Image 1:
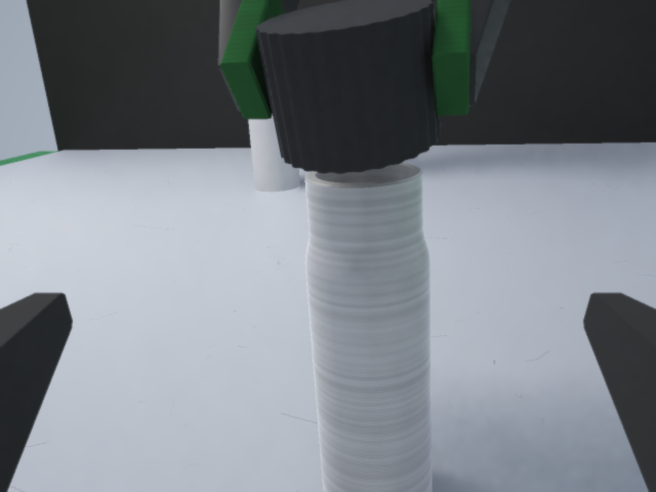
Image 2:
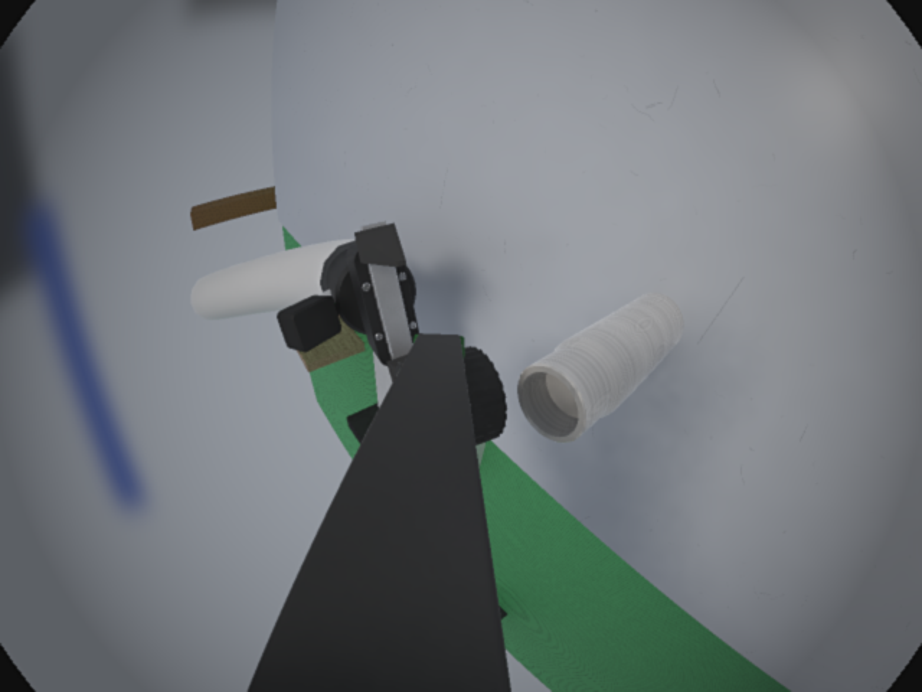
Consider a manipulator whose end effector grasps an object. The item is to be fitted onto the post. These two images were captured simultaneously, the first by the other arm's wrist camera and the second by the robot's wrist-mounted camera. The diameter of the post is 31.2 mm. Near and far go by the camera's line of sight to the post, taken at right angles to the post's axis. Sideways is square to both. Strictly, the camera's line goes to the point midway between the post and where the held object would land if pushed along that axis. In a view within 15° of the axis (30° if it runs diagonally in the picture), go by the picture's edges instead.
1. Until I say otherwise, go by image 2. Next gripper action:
Tilt the object's rear end 11 degrees toward the bottom of the picture and 5 degrees toward the viewer, pivoting on its leading end. Move the object 17 mm toward the bottom of the picture and 15 mm toward the viewer. Then push it straight on.
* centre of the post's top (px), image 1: (363, 172)
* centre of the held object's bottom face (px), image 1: (359, 140)
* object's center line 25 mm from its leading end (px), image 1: (344, 23)
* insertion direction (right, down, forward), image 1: [0.06, 0.95, 0.32]
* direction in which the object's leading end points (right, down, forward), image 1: [0.15, 0.86, 0.49]
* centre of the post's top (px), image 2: (548, 405)
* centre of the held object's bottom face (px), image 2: (480, 393)
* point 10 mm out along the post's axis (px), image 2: (530, 418)
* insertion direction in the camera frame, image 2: [0.77, -0.33, 0.55]
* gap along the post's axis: 12 mm
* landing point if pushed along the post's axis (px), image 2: (502, 380)
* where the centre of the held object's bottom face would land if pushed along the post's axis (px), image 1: (361, 192)
